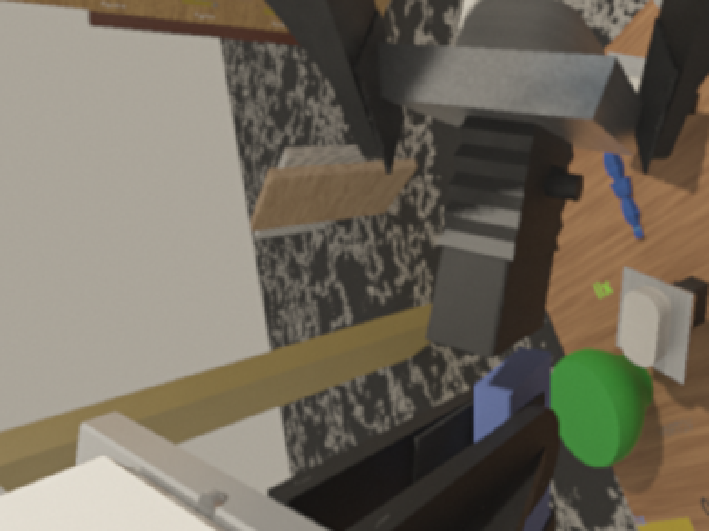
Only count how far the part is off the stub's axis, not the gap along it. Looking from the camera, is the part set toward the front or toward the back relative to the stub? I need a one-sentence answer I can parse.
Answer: It is set toward the front.
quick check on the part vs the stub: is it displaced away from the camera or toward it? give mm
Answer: toward the camera, 8.2 mm
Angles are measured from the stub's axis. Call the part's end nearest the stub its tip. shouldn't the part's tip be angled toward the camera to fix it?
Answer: no
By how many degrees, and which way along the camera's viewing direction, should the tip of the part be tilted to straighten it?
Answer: 5° away from the camera
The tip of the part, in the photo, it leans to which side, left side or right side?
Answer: left
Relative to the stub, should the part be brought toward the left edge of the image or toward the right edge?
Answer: It should be brought toward the right edge.
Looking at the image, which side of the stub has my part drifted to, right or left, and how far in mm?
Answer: Left, 6.2 mm
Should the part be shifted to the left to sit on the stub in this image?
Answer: No
